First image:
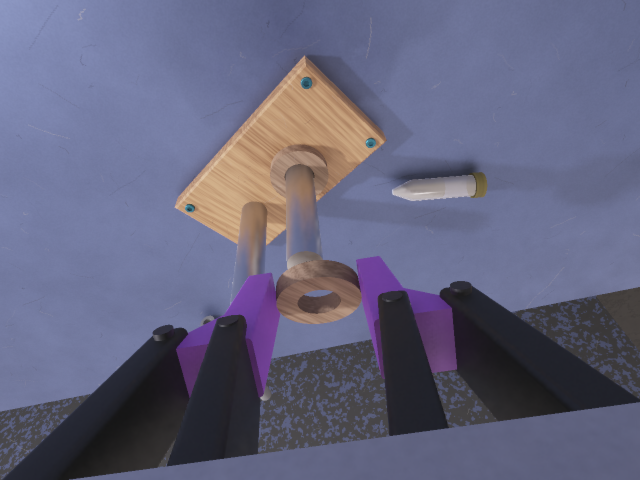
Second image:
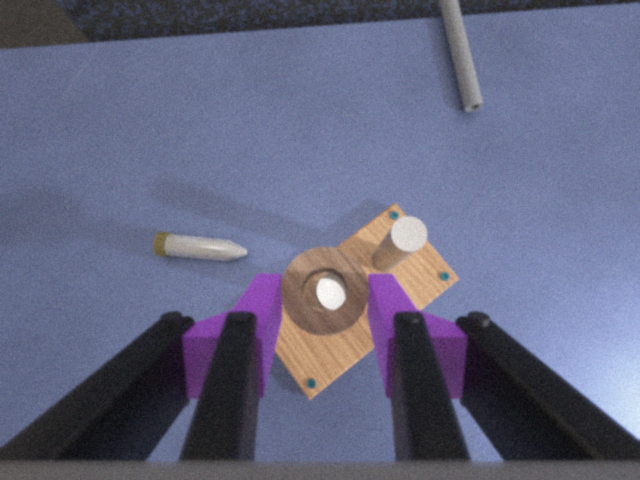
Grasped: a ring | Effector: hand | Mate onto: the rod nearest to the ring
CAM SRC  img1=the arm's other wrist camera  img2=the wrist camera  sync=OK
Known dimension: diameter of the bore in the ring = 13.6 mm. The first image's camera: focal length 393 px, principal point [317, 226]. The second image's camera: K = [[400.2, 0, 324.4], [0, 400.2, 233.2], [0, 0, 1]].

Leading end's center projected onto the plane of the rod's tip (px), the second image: [324, 295]
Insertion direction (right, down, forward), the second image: [0.00, 0.21, 0.98]
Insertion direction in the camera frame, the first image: [-0.07, -0.64, 0.76]
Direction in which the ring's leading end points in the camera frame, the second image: [0.00, 0.33, 0.95]
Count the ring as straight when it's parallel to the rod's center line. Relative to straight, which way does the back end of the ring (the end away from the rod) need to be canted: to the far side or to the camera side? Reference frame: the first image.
Camera side
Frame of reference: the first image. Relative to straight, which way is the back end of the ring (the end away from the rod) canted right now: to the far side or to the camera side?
Far side
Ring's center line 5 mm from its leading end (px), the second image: [324, 289]
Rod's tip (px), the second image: [335, 290]
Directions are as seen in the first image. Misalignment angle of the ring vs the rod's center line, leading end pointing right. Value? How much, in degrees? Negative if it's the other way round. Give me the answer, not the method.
0
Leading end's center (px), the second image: [324, 292]
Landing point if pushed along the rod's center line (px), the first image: [315, 259]
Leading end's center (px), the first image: [317, 285]
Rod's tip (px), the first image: [305, 264]
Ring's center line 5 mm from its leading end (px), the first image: [318, 298]
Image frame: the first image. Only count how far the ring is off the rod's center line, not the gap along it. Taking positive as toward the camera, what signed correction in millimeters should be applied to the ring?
-1.9 mm
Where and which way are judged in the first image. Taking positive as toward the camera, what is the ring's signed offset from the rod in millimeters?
+1.9 mm
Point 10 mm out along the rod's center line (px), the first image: [306, 286]
